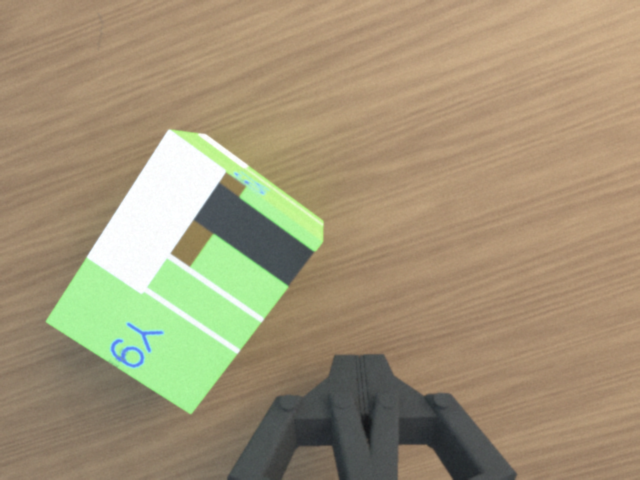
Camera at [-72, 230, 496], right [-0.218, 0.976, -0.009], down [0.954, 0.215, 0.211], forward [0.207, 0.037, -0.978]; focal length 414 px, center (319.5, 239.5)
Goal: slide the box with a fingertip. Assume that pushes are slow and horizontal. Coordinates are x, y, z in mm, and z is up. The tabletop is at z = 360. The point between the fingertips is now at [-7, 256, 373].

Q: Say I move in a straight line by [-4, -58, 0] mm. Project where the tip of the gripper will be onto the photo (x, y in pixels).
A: [183, 320]

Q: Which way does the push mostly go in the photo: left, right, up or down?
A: left

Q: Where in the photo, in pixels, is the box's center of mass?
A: [198, 266]

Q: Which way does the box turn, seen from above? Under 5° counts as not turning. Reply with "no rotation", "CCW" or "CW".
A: CW

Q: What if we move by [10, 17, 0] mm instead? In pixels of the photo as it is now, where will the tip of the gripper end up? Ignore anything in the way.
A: [399, 406]

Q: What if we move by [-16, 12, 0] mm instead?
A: [406, 332]

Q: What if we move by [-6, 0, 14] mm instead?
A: [367, 375]
